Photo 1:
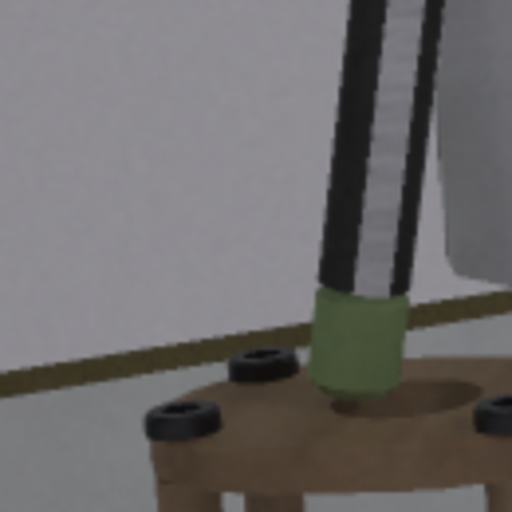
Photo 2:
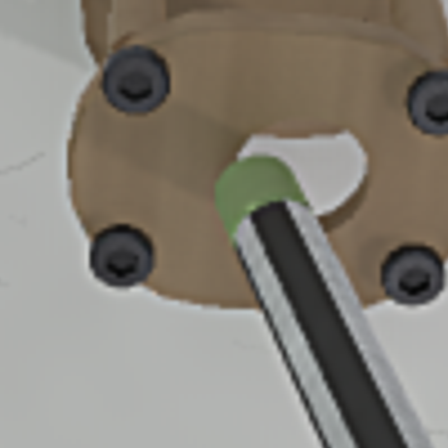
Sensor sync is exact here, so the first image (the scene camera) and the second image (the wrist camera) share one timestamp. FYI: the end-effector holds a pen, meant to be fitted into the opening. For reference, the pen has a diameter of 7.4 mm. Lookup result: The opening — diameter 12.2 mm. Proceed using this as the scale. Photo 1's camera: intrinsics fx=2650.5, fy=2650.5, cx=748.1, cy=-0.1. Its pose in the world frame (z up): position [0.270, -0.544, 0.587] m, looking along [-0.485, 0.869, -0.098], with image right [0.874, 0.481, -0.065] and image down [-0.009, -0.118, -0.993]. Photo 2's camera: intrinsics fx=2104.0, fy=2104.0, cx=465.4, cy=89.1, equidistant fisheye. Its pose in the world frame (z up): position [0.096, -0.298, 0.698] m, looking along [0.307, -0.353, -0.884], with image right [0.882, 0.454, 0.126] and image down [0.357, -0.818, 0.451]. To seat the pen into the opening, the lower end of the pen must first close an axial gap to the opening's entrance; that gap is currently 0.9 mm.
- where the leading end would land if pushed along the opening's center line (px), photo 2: (252, 180)
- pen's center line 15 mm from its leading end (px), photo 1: (373, 208)
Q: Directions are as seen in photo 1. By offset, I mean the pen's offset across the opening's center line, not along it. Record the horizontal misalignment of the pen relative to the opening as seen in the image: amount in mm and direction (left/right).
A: 4 mm left
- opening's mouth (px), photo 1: (406, 398)
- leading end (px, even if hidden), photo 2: (252, 185)
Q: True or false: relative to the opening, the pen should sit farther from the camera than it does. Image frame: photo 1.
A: False
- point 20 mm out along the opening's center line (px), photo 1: (387, 151)
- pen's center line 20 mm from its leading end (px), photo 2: (312, 310)
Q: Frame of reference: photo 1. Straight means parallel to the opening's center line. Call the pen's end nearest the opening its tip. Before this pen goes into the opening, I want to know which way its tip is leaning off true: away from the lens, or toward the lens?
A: Away from the lens
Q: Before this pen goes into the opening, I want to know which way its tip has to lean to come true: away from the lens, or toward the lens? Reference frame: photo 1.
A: Toward the lens
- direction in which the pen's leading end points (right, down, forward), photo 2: [-0.32, -0.46, 0.83]
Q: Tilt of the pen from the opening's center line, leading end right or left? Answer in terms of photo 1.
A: left
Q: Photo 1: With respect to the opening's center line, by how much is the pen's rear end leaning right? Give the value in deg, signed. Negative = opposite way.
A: 11
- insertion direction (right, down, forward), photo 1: [0.06, 0.99, 0.10]
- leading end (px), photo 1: (351, 389)
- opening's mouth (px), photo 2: (301, 179)
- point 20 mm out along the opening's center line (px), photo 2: (315, 300)
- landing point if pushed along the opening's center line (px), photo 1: (352, 401)
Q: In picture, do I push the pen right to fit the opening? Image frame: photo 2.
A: Yes
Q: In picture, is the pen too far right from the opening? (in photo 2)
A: No
